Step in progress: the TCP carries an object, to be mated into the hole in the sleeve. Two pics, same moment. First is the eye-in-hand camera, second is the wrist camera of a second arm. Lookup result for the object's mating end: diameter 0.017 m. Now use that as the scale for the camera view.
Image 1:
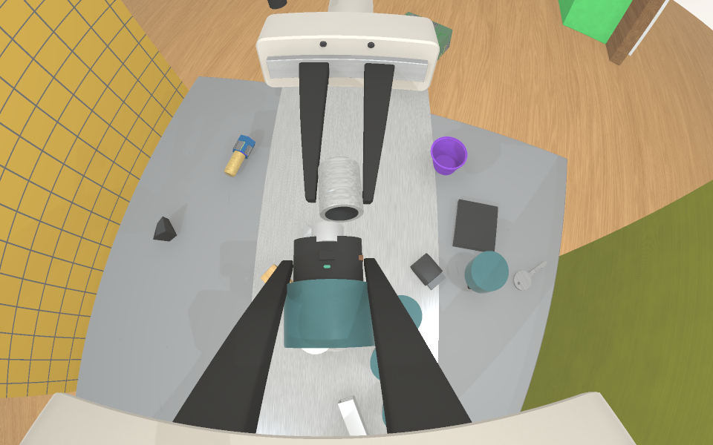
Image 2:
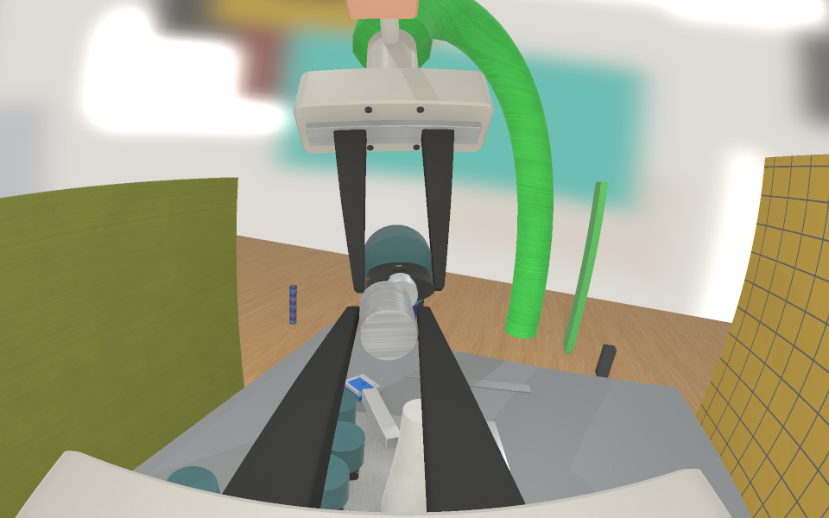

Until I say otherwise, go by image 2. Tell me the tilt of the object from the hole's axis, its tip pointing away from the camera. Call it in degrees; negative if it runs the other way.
-2
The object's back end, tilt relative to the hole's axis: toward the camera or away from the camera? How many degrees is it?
Away, 2°
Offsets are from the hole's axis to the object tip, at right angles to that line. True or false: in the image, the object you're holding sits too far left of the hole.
False
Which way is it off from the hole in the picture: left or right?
Right
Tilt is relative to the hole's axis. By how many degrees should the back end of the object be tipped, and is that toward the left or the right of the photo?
2°, toward the left.
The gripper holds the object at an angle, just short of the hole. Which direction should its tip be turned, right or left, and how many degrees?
Right, 2 degrees
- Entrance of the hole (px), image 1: (341,214)
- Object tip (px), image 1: (327,226)
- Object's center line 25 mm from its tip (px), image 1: (328,272)
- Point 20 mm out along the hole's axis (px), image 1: (344,248)
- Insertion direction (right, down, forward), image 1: [-0.08, -0.93, 0.37]
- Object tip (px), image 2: (400,296)
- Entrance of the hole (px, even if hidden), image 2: (385,304)
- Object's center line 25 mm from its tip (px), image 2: (398,278)
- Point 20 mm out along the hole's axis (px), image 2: (383,287)
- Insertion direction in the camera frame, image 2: [0.12, 0.35, -0.93]
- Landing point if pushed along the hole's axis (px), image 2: (402,302)
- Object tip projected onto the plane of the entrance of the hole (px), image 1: (326,214)
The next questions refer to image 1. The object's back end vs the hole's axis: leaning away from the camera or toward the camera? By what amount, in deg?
Away, 2°
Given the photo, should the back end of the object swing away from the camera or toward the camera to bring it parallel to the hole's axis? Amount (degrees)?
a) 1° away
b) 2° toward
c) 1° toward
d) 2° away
b
